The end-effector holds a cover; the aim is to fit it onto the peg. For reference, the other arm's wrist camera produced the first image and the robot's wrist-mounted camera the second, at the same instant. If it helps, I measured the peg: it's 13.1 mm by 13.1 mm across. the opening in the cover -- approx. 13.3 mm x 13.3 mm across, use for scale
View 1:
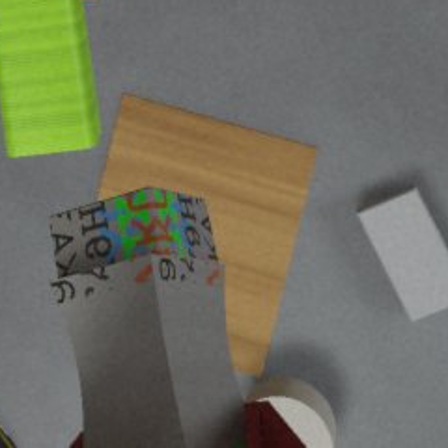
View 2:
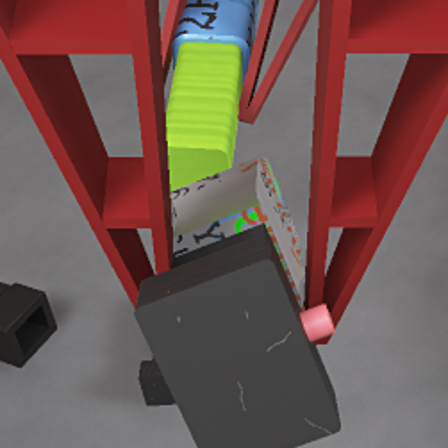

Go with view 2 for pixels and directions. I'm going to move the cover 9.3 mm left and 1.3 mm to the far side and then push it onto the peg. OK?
Not yet. Tilt the cover's tail end 27° to the far side, pivoting on its leading end. Twist it 23° clockwise, as seen from its tail end. Then make that move, and slide it straight on.
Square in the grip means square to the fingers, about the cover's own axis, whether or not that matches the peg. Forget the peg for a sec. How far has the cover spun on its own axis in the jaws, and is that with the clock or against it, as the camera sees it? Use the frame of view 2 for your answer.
22 degrees against the clock
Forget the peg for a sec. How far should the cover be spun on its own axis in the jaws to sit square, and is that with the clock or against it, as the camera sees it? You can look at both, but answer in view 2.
22 degrees with the clock
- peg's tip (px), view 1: [55, 142]
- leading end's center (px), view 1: [127, 207]
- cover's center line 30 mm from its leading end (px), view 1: [167, 423]
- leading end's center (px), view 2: [238, 216]
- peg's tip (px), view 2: [193, 174]
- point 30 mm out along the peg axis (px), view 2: [174, 292]
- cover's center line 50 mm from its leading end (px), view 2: [239, 325]
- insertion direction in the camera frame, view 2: [0.08, -0.76, 0.64]
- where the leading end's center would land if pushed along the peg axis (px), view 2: [242, 176]
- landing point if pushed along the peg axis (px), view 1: [117, 135]
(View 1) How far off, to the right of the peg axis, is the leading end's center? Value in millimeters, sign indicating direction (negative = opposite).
9.3
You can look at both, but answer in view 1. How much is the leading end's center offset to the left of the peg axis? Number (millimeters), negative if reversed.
-9.3
